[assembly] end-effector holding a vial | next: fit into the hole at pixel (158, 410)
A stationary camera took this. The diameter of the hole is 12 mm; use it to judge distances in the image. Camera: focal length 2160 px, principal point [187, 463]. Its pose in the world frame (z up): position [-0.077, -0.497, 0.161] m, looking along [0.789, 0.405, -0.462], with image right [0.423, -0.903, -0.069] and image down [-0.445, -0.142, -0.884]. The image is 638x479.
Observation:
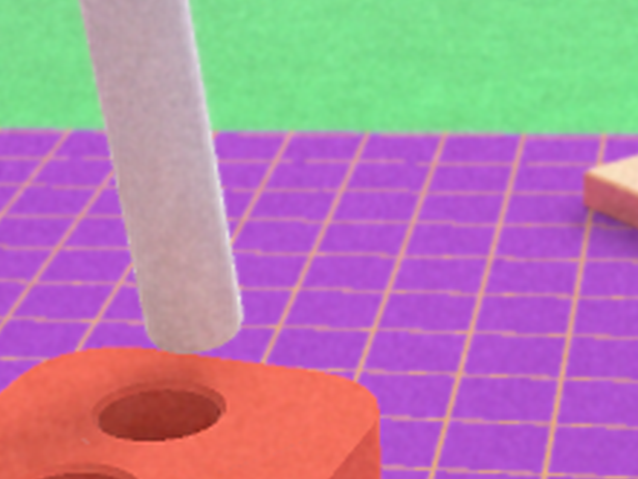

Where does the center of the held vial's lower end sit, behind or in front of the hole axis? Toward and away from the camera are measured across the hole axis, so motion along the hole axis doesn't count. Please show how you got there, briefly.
Leading end at [196, 331], hole at [158, 410]
Gap along the axis ≈ 4.0 mm
Pushed straight in, it lands at [198, 366]
Its miss has a component of 40.1 px away from the viewer
Scale that way ≈ 4.33 px/mm
Offset = 40.1 / 4.33 = 9.3 mm
Final answer: behind
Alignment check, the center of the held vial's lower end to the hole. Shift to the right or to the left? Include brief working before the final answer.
Leading end at [196, 331], hole at [158, 410]
Gap along the axis ≈ 4.0 mm
Pushed straight in, it lands at [198, 366]
Its miss has a component of 43.5 px to the right
Scale that way ≈ 10.03 px/mm
Offset = 43.5 / 10.03 = 4.3 mm
Final answer: left
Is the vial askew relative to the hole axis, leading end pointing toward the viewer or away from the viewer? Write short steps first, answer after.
If it were straight, the vial would be seen about 66° from end-on
It's seen about 61° from end-on
Its tail end leans 66 - 61 = 5° toward the viewer, so its leading end points away from the viewer
Final answer: away
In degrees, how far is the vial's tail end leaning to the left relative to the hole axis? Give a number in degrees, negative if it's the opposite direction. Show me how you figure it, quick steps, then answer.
Leading end at [196, 331]
30 mm back along its center line: [143, 53]
If it were straight, that would be at [174, 40]
The difference has a component of 32.2 px to the left
At about 10.66 px/mm, that's 32.2 / 10.66 = 3.0 mm
Its tail end leans asin(3.0 / 30) = 6° that way, so its leading end points to the right
Final answer: 6
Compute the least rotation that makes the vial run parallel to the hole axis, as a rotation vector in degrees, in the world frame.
[3, 7, 0]
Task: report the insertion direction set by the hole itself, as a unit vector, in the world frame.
[0.00, 0.00, -1.00]
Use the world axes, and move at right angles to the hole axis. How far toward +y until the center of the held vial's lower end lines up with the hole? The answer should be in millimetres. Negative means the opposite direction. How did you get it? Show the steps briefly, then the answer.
Move to the right ≈ -4.3 mm, along [0.46, -0.89, 0.00]
Move away from the viewer ≈ -9.3 mm, along [0.89, 0.46, 0.00]
y: -4.3 × -0.89 + -9.3 × 0.46 = -0.5 mm
Final answer: -0.5
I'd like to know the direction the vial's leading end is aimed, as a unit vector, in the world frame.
[0.12, -0.05, -0.99]
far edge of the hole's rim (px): [156, 383]
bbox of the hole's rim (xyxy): [97, 383, 219, 438]
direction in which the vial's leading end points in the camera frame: [0.17, 0.83, 0.53]
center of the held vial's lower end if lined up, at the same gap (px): [155, 373]
